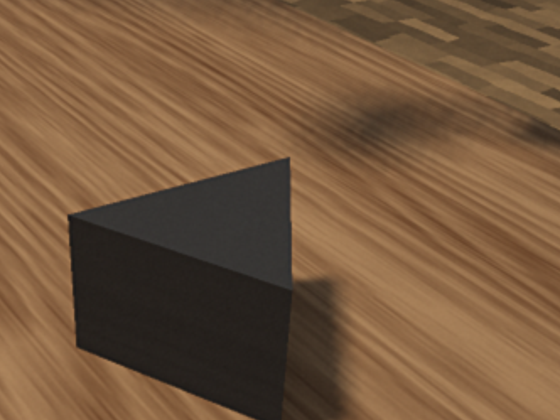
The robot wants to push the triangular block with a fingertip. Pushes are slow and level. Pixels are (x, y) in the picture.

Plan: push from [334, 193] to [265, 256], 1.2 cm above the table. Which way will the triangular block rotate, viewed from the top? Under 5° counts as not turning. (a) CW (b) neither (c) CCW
b
